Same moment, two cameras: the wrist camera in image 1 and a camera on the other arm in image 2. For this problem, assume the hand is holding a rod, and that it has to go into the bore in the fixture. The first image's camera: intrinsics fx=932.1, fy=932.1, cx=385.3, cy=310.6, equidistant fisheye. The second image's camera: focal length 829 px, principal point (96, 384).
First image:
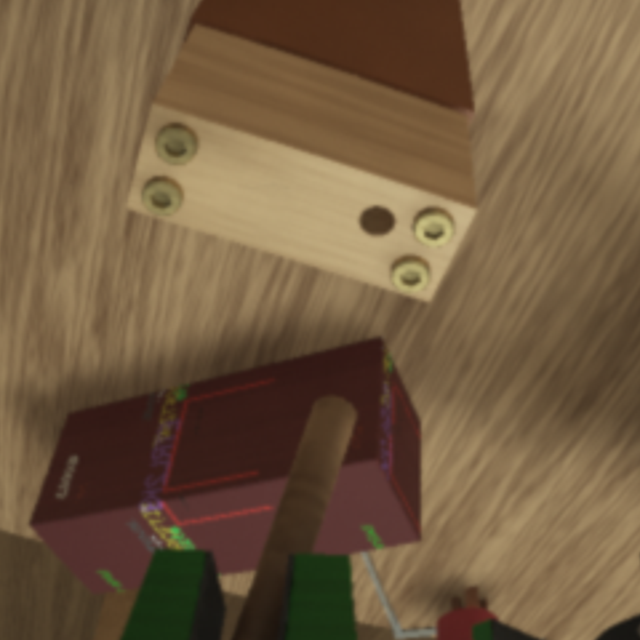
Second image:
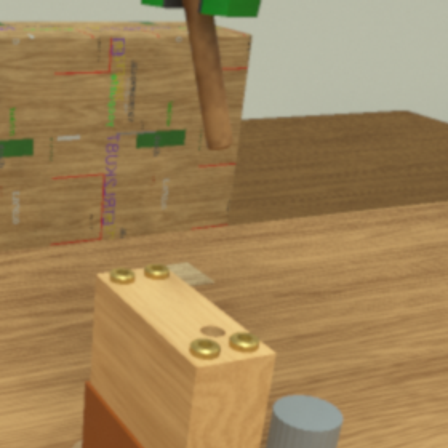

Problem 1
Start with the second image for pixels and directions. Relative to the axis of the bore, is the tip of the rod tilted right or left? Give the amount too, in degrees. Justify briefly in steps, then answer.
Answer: Tip at (220, 147)
20 mm back along its center line: (204, 48)
If it were straight, that would be at (232, 46)
The difference has a component of 27.3 px left
At about 5.02 px/mm, that's 27.3 / 5.02 = 5.4 mm
Its rear end leans asin(5.4 / 20) = 16° that way, so its tip points right
So: Right, 16 degrees
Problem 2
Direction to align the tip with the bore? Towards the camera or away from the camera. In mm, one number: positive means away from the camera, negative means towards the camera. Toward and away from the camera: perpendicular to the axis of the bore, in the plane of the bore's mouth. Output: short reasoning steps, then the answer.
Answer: The second image: tip at (220, 147), bore at (212, 331)
The first image: tip at (336, 406), bore at (377, 221)
Let g be the gap along the axis, d the offset away from the second image's camera, and s the offset to the right in the second image
s ≈ -3.5 mm
In the second image it looks 38.7 mm out along the axis: 0.9 g + 0.43 d = 38.7
In the first image it looks 24.0 mm out along the axis: 0.55 g - 0.64 d - 0.53 s = 24.0
Solving: g = 42.2 mm, d = 1.7 mm
So: -1.7
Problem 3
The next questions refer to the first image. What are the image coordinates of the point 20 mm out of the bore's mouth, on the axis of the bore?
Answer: (372, 297)
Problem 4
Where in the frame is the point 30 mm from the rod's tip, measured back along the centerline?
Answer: (265, 616)
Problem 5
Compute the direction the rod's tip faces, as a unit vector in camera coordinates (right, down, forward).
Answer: [0.24, -0.73, 0.64]
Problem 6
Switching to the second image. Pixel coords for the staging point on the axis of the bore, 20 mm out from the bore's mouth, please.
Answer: (223, 250)
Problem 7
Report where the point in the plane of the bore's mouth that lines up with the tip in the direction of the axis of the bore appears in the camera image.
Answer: (198, 326)
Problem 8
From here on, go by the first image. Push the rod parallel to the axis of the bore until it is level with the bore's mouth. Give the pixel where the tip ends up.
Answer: (353, 224)
